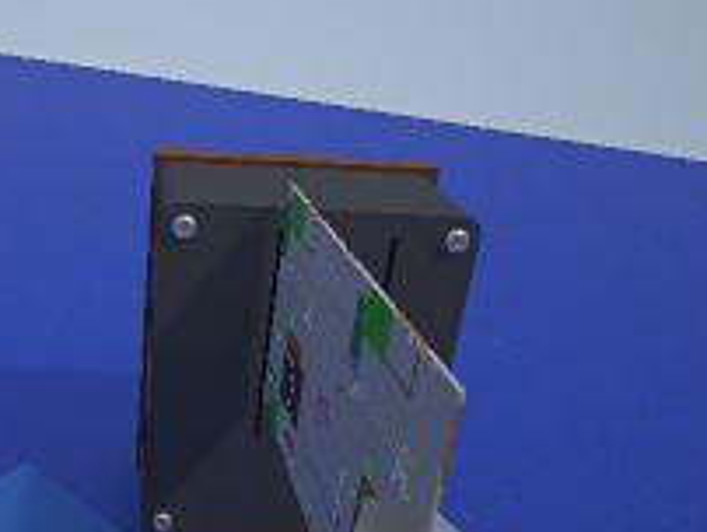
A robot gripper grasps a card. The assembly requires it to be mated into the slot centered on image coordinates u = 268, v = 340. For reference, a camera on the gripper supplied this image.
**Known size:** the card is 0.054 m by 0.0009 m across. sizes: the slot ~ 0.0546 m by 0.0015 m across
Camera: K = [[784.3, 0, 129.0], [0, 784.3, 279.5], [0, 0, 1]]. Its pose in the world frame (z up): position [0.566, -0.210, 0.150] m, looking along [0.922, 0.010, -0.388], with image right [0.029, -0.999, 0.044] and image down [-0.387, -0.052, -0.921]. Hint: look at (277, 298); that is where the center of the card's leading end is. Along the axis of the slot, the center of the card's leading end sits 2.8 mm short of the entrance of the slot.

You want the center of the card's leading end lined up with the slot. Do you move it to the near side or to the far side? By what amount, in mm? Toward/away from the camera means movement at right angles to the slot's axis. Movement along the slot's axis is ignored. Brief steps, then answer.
Tip at (277, 298), slot at (268, 340)
Gap along the axis ≈ 2.8 mm
Pushed straight in, it lands at (275, 293)
Its miss has a component of 43.1 px to the near side
Scale that way ≈ 3.84 px/mm
Offset = 43.1 / 3.84 = 11.2 mm
Answer: Far side, 11.2 mm
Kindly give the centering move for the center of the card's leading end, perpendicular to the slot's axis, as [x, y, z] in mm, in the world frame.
[0.0, 0.2, -12.2]
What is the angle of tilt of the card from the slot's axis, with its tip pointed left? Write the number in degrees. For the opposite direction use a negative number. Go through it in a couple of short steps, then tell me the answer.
Tip at (277, 298)
50 mm back along its center line: (339, 419)
If it were straight, that would be at (319, 419)
The difference has a component of 18.2 px right
At about 6.02 px/mm, that's 18.2 / 6.02 = 3.0 mm
Its rear end leans asin(3.0 / 50) = 3° that way, so its tip points left
Answer: +3
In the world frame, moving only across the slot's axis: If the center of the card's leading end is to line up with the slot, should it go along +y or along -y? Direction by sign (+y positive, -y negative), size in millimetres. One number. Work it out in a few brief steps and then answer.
Move right ≈ -4.8 mm, along [0.00, -0.92, 0.38]
Move to the far side ≈ 11.2 mm, along [0.00, -0.38, -0.92]
y: -4.8 × -0.92 + 11.2 × -0.38 = 0.2 mm
Answer: +0.2
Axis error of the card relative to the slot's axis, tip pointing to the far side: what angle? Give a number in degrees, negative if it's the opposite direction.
-1
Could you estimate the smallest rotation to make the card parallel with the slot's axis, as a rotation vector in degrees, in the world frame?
[0, 0, -4]
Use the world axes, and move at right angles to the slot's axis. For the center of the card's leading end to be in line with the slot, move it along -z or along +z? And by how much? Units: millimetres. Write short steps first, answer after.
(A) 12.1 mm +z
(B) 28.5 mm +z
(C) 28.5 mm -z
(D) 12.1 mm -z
Move right ≈ -4.8 mm, along [0.00, -0.92, 0.38]
Move to the far side ≈ 11.2 mm, along [0.00, -0.38, -0.92]
z: -4.8 × 0.38 + 11.2 × -0.92 = -12.1 mm
Answer: D
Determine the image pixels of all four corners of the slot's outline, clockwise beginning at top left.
(278, 234), (285, 235), (259, 434), (253, 434)
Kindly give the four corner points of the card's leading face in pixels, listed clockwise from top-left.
(288, 189), (292, 189), (266, 395), (263, 395)
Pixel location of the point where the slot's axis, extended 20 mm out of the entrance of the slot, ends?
(281, 383)
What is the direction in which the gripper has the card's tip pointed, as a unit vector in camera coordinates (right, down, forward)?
[-0.04, -0.39, 0.92]
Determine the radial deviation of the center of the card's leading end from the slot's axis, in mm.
12.2 mm
